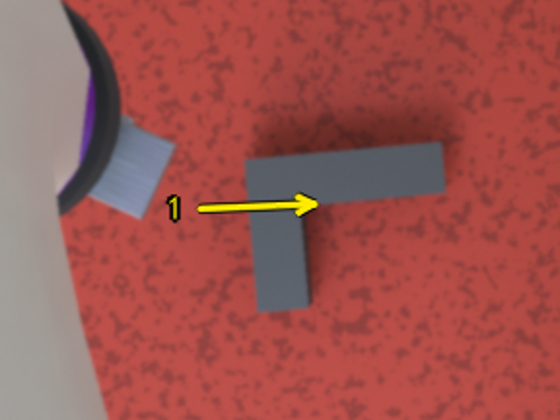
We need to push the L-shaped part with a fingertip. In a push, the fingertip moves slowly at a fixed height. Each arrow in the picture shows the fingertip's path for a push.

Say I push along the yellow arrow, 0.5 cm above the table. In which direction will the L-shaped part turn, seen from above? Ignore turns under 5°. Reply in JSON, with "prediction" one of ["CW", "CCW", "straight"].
{"prediction": "straight"}
